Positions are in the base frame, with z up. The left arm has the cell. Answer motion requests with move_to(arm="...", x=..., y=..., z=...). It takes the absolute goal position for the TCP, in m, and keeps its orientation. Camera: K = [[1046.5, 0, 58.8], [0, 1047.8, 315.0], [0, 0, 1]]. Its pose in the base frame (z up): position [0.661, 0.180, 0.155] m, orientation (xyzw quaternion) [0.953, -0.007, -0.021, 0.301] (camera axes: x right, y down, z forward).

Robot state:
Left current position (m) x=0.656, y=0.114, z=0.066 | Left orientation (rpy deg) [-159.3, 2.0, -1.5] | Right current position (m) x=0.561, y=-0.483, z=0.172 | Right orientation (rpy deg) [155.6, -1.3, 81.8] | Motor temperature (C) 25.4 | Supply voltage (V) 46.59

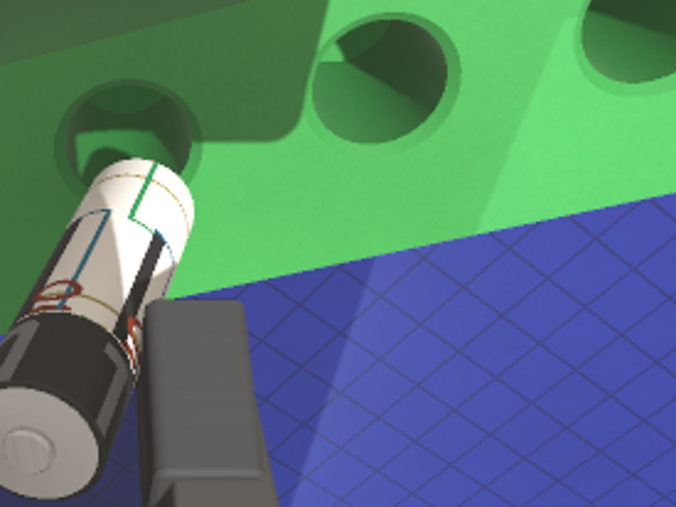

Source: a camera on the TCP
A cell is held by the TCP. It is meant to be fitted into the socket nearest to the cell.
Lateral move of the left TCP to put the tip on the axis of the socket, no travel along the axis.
move_to(arm="left", x=0.654, y=0.121, z=0.066)
